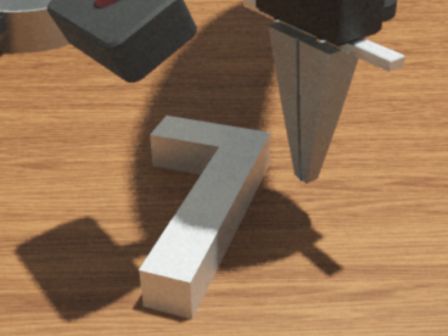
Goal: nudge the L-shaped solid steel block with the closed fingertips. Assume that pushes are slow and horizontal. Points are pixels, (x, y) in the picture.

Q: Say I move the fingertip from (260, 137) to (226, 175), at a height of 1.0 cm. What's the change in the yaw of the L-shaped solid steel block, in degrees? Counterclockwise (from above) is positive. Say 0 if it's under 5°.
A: 0
